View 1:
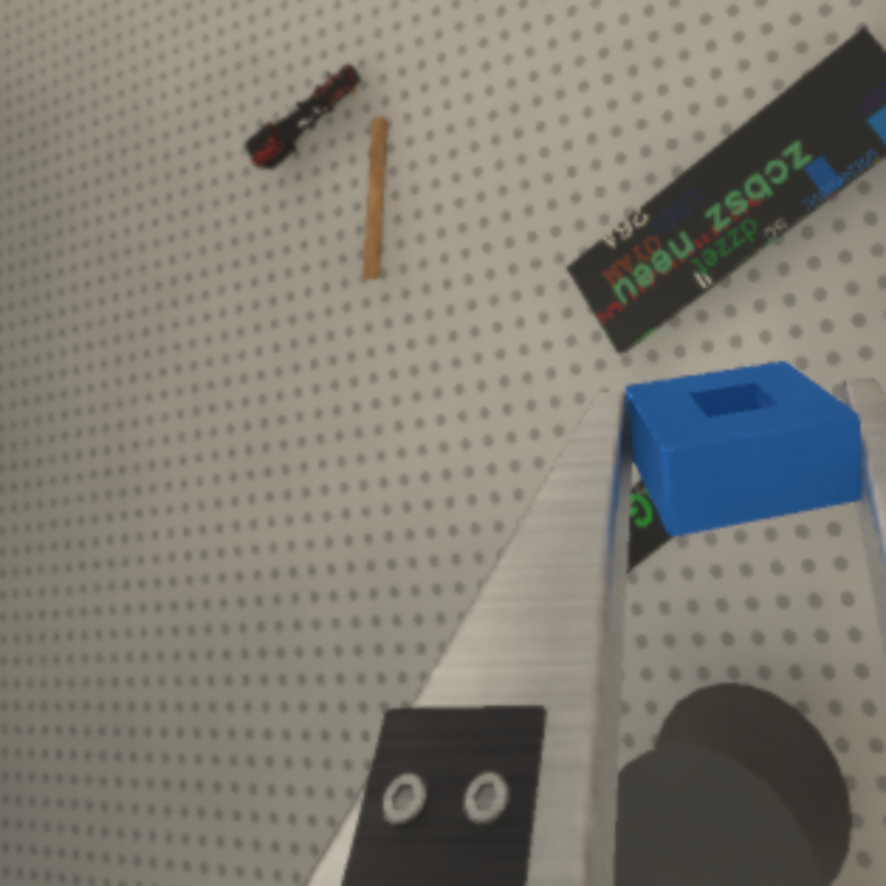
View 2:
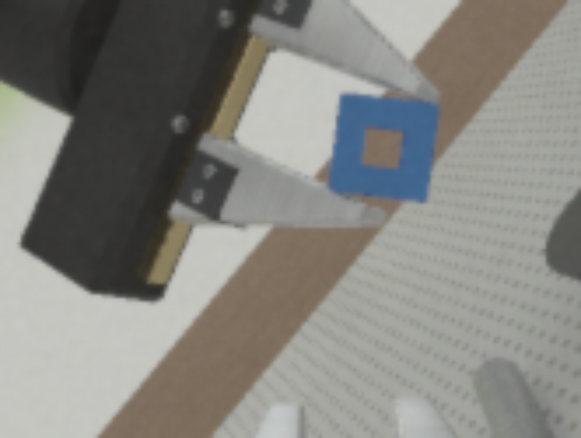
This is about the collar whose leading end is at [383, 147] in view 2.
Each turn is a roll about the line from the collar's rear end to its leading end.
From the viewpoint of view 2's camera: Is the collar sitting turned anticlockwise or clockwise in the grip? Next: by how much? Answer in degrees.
anticlockwise, 16.5 degrees
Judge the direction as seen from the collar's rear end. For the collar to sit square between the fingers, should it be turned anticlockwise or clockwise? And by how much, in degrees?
anticlockwise, 16.5 degrees
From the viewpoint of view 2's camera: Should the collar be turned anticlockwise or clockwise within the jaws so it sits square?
clockwise
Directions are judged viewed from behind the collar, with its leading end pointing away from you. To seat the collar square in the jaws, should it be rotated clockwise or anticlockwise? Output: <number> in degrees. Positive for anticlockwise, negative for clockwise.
16.5
